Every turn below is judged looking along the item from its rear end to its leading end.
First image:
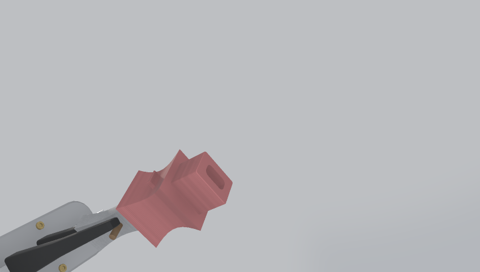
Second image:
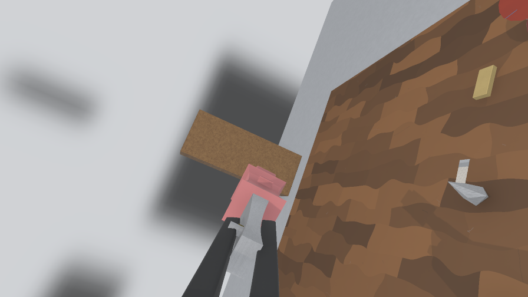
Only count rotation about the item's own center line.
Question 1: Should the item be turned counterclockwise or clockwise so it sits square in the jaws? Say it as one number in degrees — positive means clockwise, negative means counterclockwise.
-23
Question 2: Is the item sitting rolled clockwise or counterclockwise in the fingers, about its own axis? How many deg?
23° clockwise
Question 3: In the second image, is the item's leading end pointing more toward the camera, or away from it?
Away
